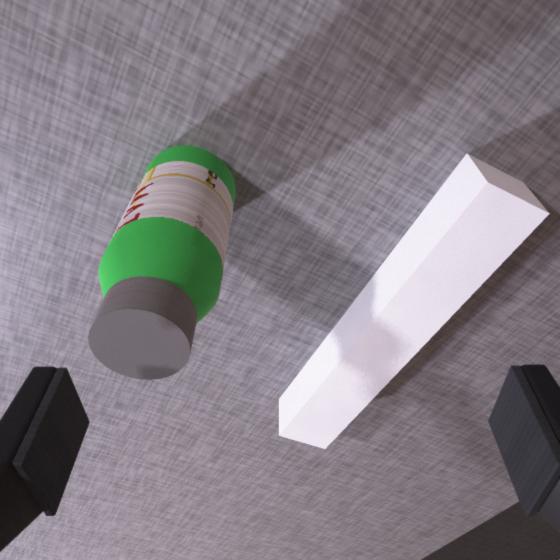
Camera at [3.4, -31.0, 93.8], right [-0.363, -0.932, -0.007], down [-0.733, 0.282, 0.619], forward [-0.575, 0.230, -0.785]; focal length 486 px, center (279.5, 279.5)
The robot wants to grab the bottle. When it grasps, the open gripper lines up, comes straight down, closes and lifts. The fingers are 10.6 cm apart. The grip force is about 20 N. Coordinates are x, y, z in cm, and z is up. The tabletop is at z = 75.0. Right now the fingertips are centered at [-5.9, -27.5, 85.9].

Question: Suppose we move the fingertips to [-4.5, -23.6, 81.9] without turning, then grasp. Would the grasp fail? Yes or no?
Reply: No

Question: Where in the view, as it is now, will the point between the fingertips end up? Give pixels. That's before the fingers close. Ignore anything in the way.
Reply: [157, 295]

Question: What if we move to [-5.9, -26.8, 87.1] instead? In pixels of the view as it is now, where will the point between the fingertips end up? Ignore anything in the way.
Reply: [260, 441]

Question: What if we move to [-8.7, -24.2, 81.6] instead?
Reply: [230, 366]
